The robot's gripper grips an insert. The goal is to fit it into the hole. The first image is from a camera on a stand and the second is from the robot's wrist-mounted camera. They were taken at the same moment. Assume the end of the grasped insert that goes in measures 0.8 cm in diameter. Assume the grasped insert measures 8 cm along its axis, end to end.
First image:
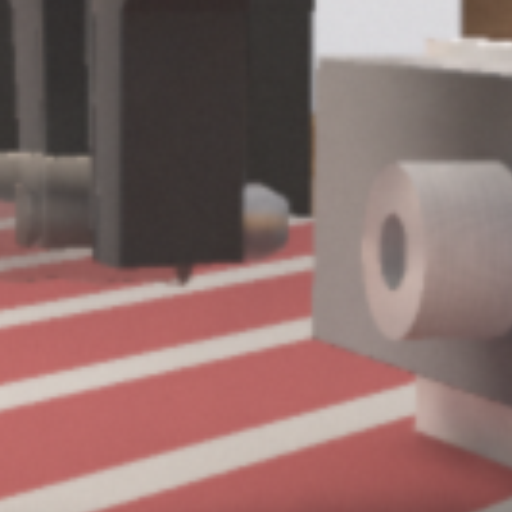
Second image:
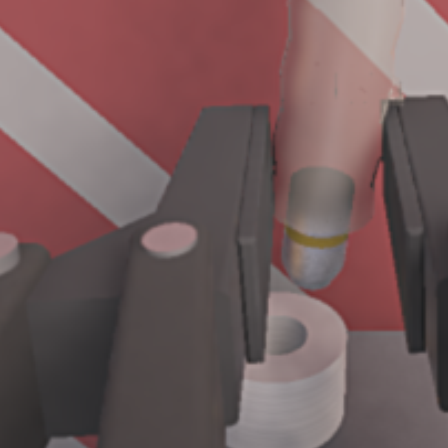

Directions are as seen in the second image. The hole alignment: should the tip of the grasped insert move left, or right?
left
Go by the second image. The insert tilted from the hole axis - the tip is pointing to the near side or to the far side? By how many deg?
far side, 1.7°
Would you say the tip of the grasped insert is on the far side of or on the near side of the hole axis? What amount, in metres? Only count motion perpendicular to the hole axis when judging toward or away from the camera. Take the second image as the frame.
near side, 0.0027 m
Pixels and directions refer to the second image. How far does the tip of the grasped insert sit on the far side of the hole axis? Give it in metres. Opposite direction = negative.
-0.0027
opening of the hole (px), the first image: x=393, y=252
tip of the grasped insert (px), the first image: x=283, y=224
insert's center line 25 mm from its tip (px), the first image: x=49, y=218
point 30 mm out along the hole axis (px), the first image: x=119, y=256
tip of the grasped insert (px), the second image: x=310, y=276
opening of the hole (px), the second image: x=277, y=334
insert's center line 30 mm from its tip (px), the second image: x=339, y=60
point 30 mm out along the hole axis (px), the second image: x=280, y=129
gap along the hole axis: 0.0109 m
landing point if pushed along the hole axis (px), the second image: x=308, y=348
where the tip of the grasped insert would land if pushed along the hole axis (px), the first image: x=379, y=222
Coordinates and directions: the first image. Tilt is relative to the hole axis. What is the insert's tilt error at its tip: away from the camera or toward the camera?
The tip is off by 4.8° toward the camera.
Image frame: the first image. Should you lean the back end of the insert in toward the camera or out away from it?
toward
